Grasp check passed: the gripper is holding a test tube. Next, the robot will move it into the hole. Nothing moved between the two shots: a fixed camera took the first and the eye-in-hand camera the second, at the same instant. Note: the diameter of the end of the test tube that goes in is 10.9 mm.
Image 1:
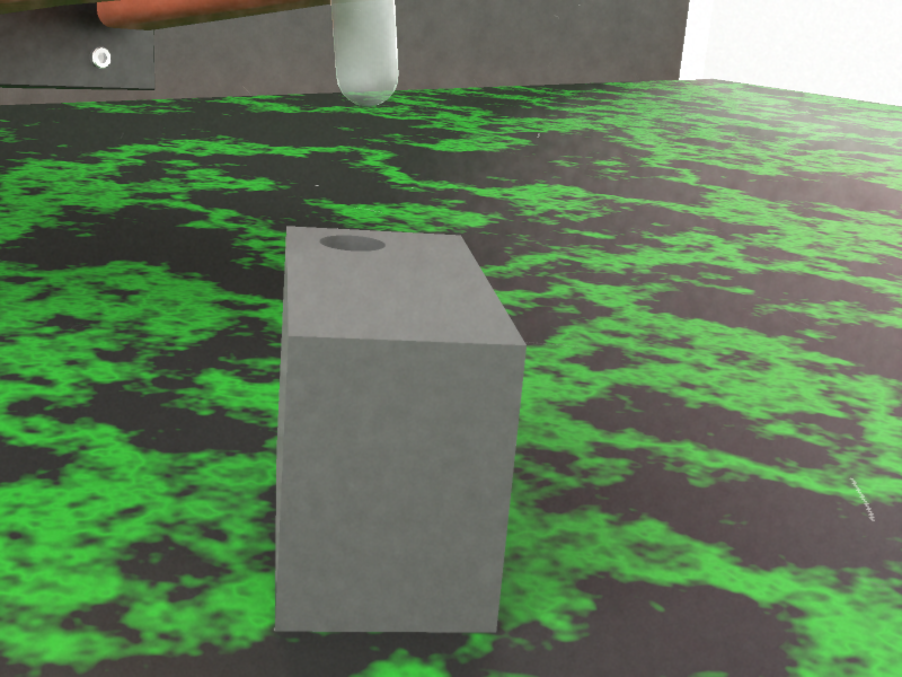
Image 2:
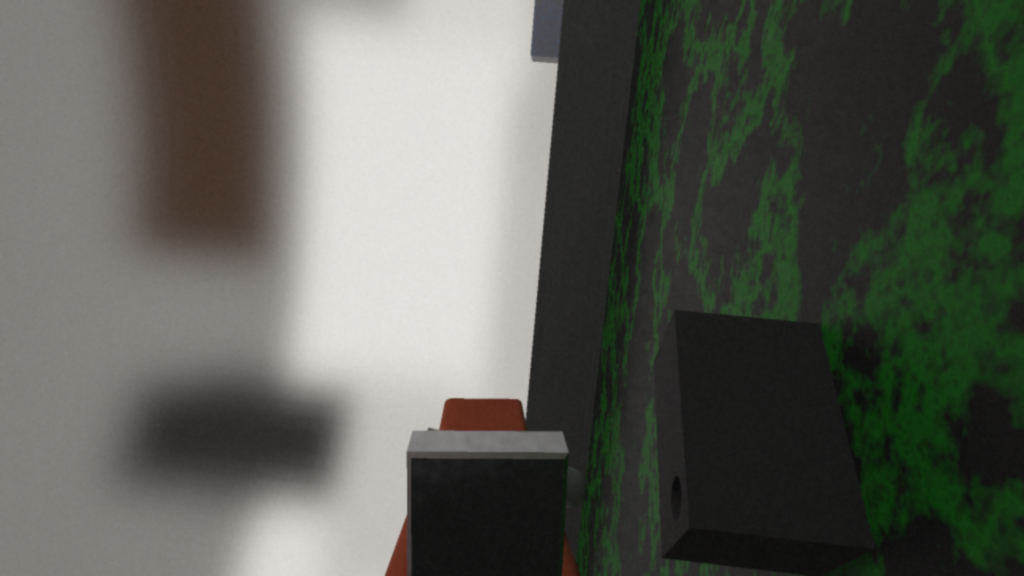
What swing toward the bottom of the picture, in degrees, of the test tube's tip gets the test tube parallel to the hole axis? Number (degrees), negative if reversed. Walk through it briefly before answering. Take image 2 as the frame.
Tip at (587,492)
10 mm back along its center line: (553,483)
If it were straight, that would be at (552,488)
The difference has a component of 4.8 px toward the top of the picture
At about 3.65 px/mm, that's 4.8 / 3.65 = 1.3 mm
Its rear end leans asin(1.3 / 10) = 7° that way, so its tip points toward the bottom of the picture
=> -7
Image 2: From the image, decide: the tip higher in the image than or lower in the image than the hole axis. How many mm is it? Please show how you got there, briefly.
Tip at (587,492), hole at (676,498)
Gap along the axis ≈ 25.0 mm
Pushed straight in, it lands at (675,502)
Its miss has a component of 4.4 px toward the bottom of the picture
Scale that way ≈ 3.71 px/mm
Offset = 4.4 / 3.71 = 1.2 mm
=> lower, 1.2 mm
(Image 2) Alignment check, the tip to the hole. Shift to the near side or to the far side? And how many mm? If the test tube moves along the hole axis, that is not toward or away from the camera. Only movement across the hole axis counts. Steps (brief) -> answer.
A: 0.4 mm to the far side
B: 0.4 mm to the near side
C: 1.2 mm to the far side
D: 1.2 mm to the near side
Image 2: tip at (587,492), hole at (676,498)
Image 1: tip at (369,105), hole at (352,243)
Let g be the gap along the axis, d the offset away from image 2's camera, and s the offset downward in image 2
s ≈ 1.2 mm
In image 2 it looks 24.6 mm out along the axis: 0.97 g + 0.23 d = 24.6
In image 1 it looks 1.5 mm across the axis (right is positive): 0.97 d + 0.26 s = 1.5
Solving: g = 25.1 mm, d = 1.2 mm
=> D
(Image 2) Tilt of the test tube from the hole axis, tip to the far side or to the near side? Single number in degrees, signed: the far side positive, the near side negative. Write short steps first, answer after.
If it were straight, the test tube would be seen about 85° from end-on
It's seen about 79° from end-on
Its rear end leans 85 - 79 = 6° to the near side, so its tip points to the far side
=> +6
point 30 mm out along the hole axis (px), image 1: (362,76)
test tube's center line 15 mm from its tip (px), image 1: (364,19)
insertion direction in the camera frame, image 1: [-0.08, 0.95, 0.30]
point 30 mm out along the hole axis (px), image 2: (570,486)
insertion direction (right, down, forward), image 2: [0.99, 0.09, -0.06]
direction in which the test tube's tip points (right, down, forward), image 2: [0.97, 0.25, -0.01]
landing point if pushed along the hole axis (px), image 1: (360,242)
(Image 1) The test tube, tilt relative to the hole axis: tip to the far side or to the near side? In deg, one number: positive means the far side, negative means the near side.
+6
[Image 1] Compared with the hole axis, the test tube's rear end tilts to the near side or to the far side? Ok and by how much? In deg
near side, 6 deg
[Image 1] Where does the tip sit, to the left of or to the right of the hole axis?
right
